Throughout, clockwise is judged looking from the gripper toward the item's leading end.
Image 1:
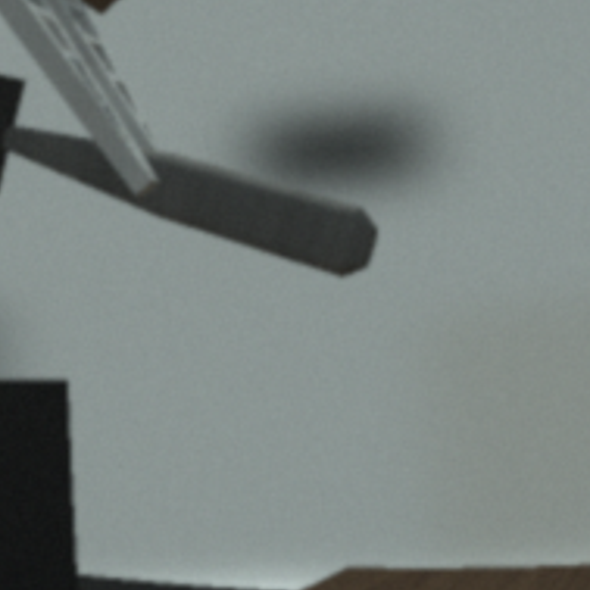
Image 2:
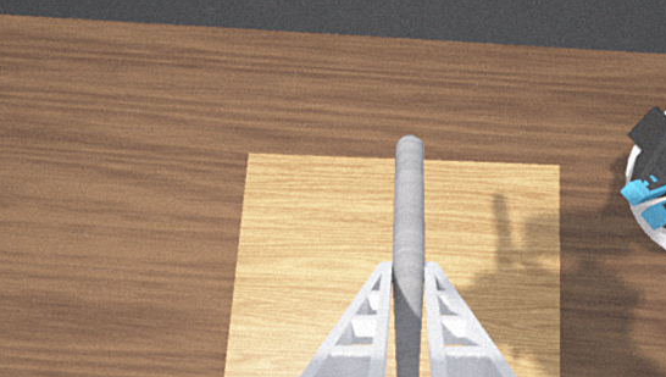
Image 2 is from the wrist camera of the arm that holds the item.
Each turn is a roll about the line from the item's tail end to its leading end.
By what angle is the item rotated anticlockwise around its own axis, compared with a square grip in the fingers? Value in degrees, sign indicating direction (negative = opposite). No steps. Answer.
-7

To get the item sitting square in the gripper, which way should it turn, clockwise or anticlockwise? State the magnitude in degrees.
7 degrees anticlockwise
